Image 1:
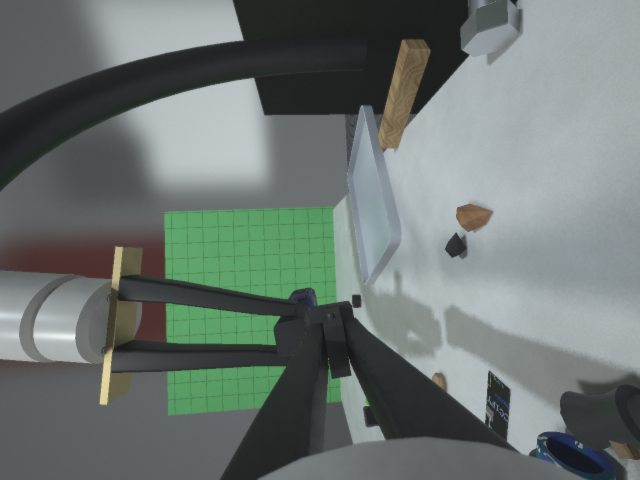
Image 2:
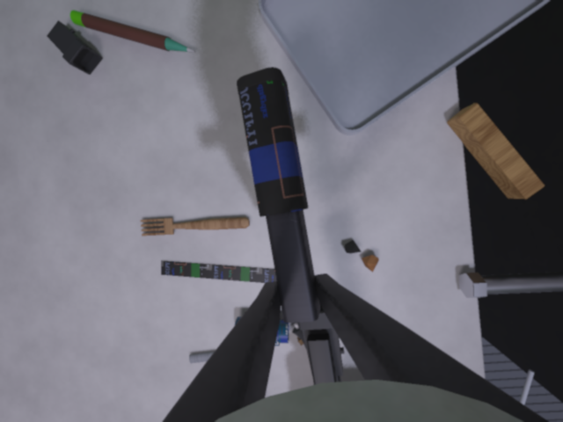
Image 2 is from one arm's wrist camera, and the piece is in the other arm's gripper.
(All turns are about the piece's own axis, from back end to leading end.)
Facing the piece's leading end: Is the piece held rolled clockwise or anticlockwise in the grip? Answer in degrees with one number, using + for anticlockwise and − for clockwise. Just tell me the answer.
0.0
